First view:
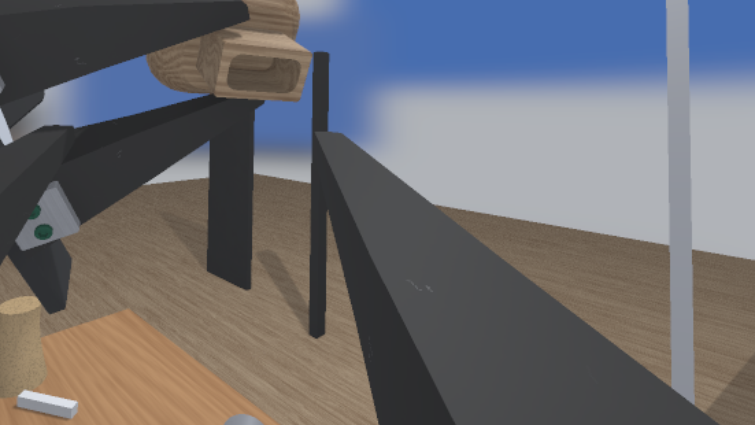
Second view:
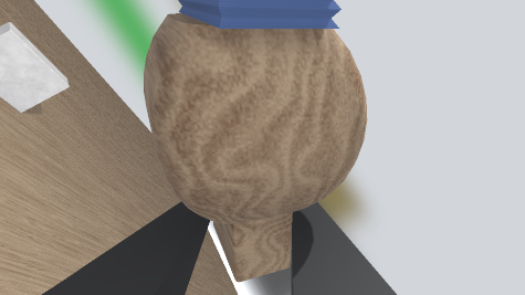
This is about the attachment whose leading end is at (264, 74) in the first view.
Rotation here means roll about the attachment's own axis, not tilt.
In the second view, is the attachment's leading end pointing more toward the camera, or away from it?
away
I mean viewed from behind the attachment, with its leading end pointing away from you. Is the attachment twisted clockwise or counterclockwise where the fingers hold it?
counterclockwise
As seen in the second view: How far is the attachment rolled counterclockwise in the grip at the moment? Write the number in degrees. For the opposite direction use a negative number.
25
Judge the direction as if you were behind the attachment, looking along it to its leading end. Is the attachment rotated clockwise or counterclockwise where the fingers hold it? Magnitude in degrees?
counterclockwise, 25°
